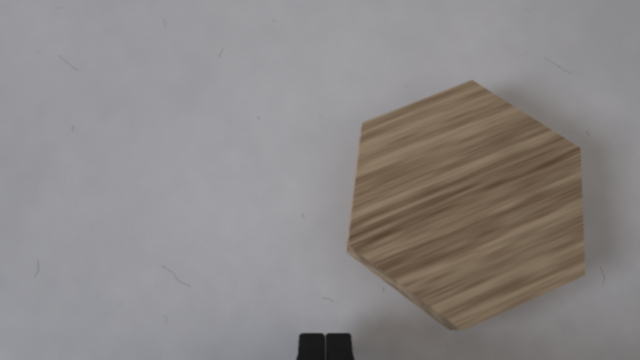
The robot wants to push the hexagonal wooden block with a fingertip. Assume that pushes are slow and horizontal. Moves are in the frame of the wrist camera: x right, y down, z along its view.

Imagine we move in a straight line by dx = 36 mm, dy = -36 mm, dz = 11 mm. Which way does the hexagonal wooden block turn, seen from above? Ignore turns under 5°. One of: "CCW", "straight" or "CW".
straight
